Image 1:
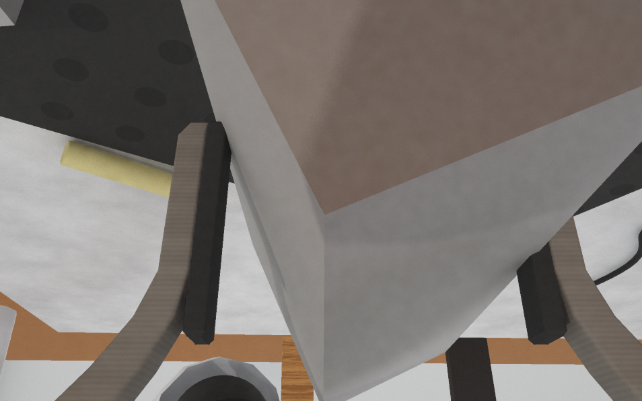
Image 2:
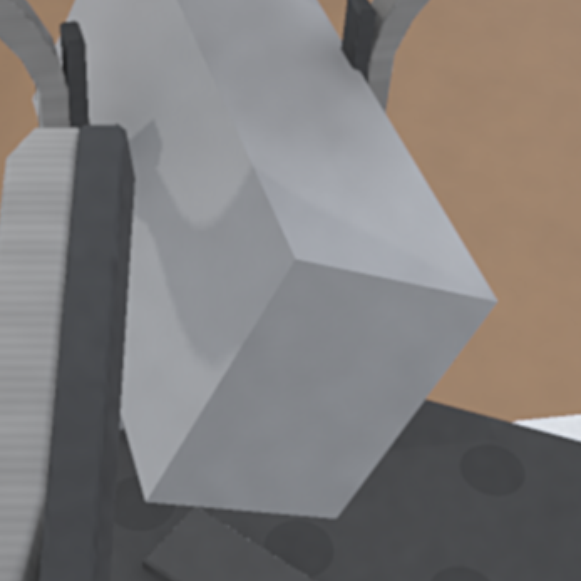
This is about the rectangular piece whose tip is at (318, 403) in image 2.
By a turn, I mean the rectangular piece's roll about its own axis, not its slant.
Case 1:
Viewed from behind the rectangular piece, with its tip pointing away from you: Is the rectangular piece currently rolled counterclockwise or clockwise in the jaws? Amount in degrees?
counterclockwise, 24°
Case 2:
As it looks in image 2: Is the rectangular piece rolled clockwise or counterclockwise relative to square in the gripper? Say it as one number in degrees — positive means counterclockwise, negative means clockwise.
-24
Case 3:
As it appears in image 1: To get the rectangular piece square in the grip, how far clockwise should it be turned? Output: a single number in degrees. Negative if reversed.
+24
